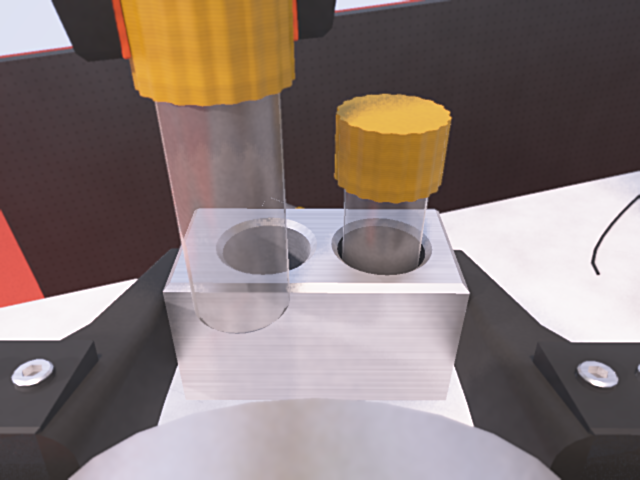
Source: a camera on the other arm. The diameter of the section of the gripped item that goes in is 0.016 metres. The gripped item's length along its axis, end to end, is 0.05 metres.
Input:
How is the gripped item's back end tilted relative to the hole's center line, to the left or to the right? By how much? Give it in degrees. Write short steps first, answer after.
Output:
Tip at [243, 303]
30 mm back along its center line: [223, 135]
If it were straight, that would be at [226, 136]
The difference has a component of 2.8 px to the left
At about 7.44 px/mm, that's 2.8 / 7.44 = 0.4 mm
Its back end leans asin(0.4 / 30) = 1° that way, so its tip points to the right
Answer: 1 degree left

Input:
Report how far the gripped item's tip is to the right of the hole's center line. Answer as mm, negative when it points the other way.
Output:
-5.2

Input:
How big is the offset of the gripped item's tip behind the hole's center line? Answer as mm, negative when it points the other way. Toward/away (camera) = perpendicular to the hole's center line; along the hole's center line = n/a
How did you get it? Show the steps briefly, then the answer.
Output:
Tip at [243, 303], hole at [266, 243]
Gap along the axis ≈ 2.5 mm
Pushed straight in, it lands at [244, 314]
Its miss has a component of 67.9 px toward the viewer
Scale that way ≈ 3.25 px/mm
Offset = 67.9 / 3.25 = 20.9 mm
Answer: -20.9

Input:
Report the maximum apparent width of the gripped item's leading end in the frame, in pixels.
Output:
86

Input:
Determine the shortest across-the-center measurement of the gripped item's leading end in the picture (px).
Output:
55

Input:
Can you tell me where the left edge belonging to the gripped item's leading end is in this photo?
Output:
[199, 308]
